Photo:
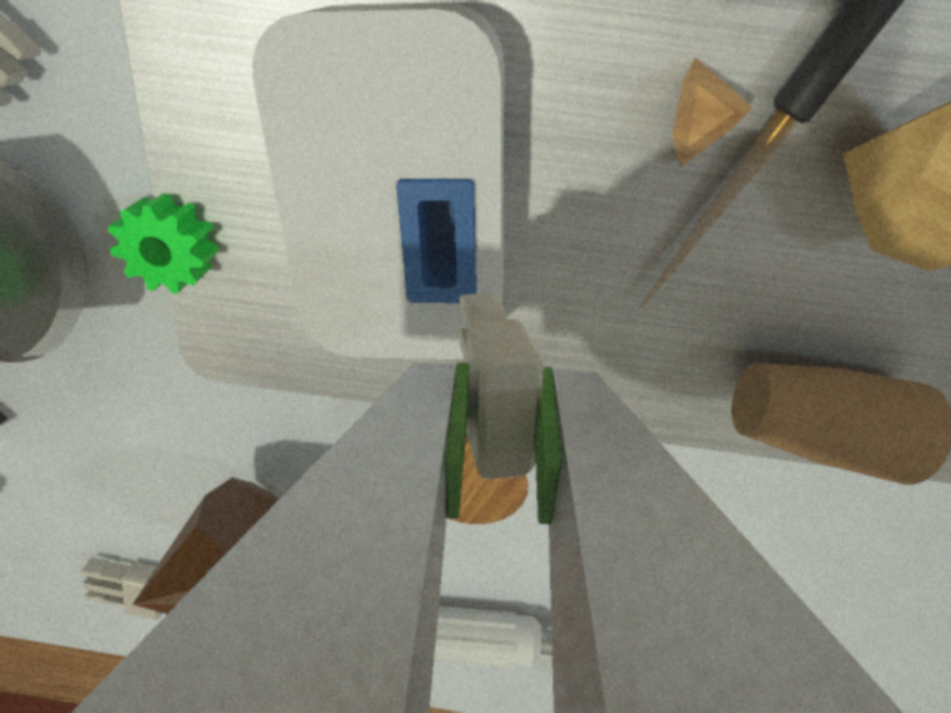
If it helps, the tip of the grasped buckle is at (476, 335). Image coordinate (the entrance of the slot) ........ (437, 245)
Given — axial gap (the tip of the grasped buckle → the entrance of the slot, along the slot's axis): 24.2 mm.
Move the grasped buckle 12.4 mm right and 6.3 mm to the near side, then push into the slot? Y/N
No. That move goes the wrong way. Tilt the grasped buckle's back end 13° left and 6° to the far side, pivoting on its tip. Turn it 3° counterclockwise, as seen from its back end. Move the grasped buckle 12.4 mm left and 6.3 mm to the near side. Then guide it straight in.
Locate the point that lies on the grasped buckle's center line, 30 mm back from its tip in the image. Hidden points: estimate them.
(509, 422)
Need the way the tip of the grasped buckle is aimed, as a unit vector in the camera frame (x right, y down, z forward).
[-0.16, -0.49, 0.86]
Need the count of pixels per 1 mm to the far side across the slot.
4.0
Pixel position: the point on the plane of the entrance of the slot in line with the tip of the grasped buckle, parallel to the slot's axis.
(484, 282)
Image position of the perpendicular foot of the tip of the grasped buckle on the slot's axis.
(422, 294)
